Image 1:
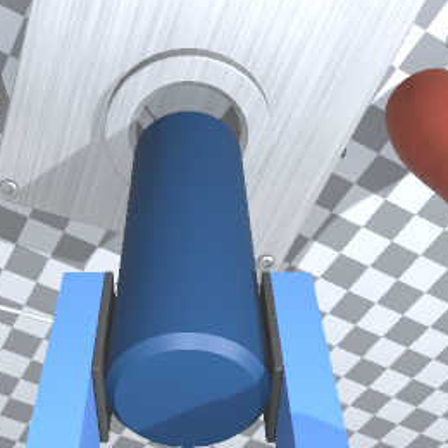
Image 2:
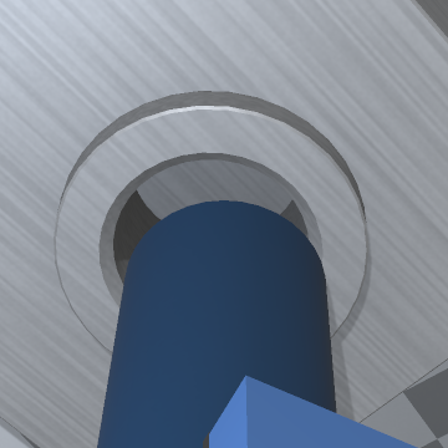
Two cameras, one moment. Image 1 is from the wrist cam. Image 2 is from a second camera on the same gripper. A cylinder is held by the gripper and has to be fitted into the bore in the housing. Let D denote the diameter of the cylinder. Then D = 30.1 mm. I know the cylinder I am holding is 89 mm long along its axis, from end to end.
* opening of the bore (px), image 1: [188, 137]
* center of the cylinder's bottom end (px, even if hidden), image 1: [187, 156]
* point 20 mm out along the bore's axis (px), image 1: [188, 173]
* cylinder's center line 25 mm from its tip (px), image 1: [187, 205]
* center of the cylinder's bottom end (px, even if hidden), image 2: [225, 285]
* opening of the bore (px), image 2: [210, 257]
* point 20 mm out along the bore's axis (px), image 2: [206, 325]
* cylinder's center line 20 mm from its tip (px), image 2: [222, 358]
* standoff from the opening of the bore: 6.3 mm
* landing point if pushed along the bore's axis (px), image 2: [226, 265]
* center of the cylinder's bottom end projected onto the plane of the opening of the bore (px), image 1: [187, 146]
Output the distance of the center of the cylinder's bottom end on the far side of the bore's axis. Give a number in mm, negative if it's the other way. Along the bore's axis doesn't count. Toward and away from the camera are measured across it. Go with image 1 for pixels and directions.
2.7
